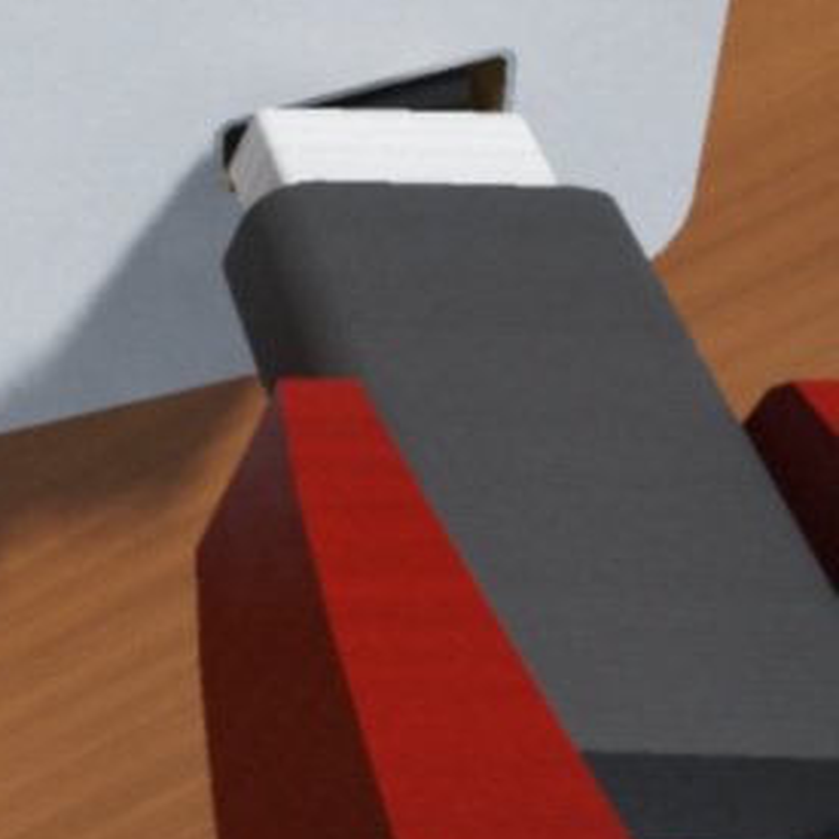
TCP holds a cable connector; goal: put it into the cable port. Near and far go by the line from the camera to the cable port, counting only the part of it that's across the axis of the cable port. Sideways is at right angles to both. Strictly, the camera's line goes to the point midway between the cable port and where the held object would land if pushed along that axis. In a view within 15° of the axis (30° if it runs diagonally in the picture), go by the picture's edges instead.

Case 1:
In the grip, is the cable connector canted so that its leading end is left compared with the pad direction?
no

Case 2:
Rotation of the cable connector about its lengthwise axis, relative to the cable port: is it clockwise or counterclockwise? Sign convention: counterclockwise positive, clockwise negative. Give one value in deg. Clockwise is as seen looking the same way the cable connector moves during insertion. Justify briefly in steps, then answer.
Across its leading end, its midline runs from x=239, y=140 to x=505, y=146
Matched to the cable port, that would run from x=232, y=175 to x=518, y=110
So it's rolled about 20° clockwise
So: -20

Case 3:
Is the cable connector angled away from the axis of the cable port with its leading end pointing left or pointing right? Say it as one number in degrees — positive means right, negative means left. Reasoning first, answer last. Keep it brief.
Leading end at x=372, y=143
30 mm back along its center line: x=536, y=508
If it were straight, that would be at x=571, y=489
The difference has a component of 39.9 px left
At about 21.21 px/mm, that's 39.9 / 21.21 = 1.9 mm
Its tail end leans asin(1.9 / 30) = 4° that way, so its leading end points right
So: 4

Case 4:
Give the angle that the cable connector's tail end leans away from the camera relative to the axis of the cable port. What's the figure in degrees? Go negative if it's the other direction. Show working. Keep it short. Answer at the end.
If it were straight, the cable connector would be seen about 45° from end-on
It's seen about 46° from end-on
Its tail end leans 46 - 45 = 1° away from the camera, so its leading end points toward the camera
So: 1

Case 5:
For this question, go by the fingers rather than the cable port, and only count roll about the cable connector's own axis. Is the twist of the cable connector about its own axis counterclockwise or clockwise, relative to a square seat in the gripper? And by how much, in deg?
0°
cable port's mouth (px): x=361, y=125
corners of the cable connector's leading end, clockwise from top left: x=255, y=106, x=526, y=112, x=485, y=179, x=224, y=173
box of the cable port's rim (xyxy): [221, 51, 508, 194]
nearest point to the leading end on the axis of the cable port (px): x=372, y=144
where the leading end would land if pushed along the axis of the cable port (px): x=361, y=124
